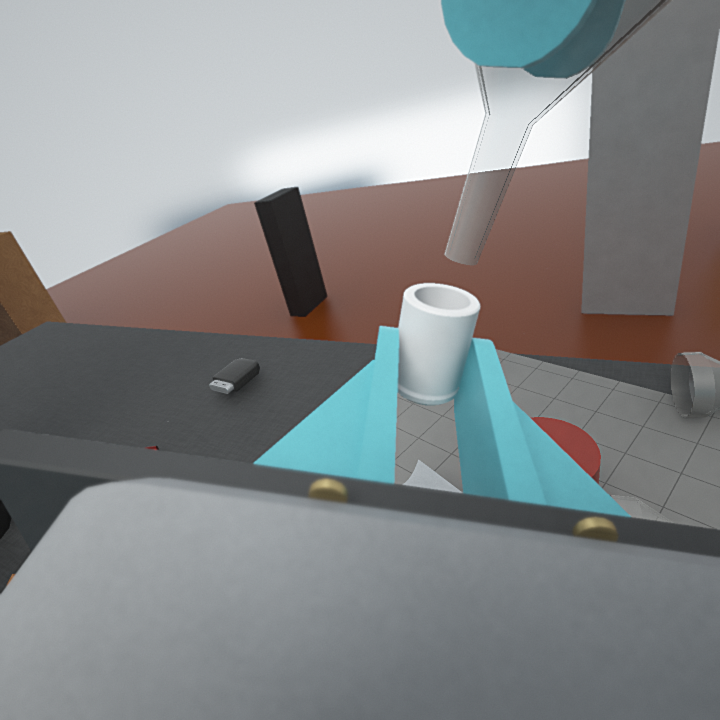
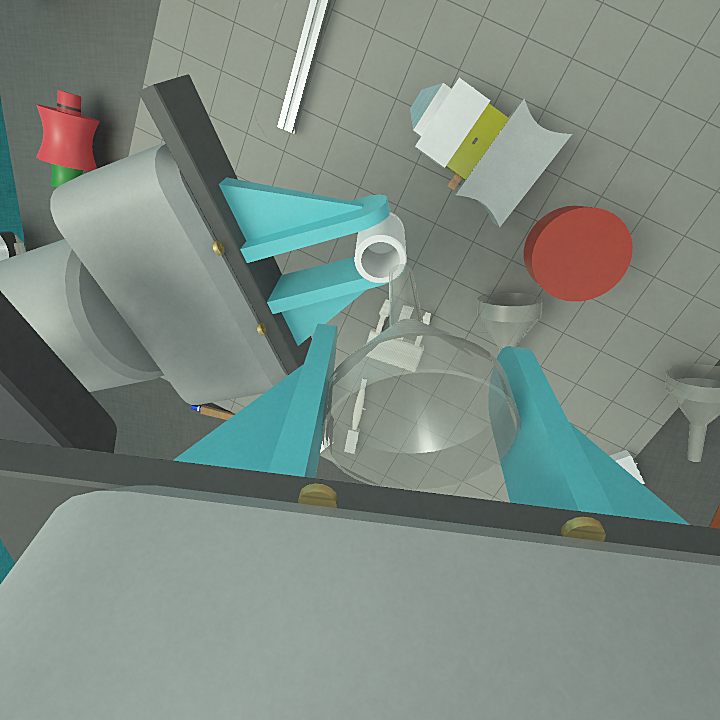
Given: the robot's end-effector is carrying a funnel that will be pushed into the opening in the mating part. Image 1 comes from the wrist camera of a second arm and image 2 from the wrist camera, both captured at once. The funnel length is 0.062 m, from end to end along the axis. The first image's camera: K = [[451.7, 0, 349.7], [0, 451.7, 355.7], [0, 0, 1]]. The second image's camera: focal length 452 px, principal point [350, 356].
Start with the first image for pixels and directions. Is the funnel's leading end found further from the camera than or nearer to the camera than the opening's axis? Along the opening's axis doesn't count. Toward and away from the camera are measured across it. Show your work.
The first image: leading end at [460, 258], opening at [442, 297]
The second image: leading end at [400, 274], opening at [380, 260]
Let g be the gap along the axis, d the offset away from the first image's camera, and s the offset to the right in the first image
s ≈ 2.1 mm
In the first image it looks 9.0 mm out along the axis: 0.93 g + 0.38 d = 9.0
In the second image it looks 6.3 mm across the axis (right is positive): 0.99 d + 0.15 s = 6.3
Solving: g = 7.2 mm, d = 6.0 mm
Final answer: further
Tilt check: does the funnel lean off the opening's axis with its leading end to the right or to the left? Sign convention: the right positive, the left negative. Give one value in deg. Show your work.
Leading end at [460, 258]
30 mm back along its center line: [514, 105]
If it were straight, that would be at [496, 102]
The difference has a component of 18.4 px to the right
At about 5.57 px/mm, that's 18.4 / 5.57 = 3.3 mm
Its back end leans asin(3.3 / 30) = 6° that way, so its leading end points to the left
Final answer: -6
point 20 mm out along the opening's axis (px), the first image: [462, 202]
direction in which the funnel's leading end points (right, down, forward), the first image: [-0.20, 0.84, 0.51]
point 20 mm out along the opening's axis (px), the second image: [379, 290]
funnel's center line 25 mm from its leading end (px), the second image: [406, 326]
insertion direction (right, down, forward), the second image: [0.07, -0.60, 0.80]
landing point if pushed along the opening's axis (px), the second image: [400, 264]
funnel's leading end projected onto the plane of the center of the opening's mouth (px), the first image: [453, 289]
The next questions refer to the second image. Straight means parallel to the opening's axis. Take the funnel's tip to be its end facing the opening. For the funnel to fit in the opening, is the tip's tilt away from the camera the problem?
No
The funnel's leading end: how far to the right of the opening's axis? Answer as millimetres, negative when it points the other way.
6.2
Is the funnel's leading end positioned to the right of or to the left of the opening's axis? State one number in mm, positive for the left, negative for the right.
-6.2
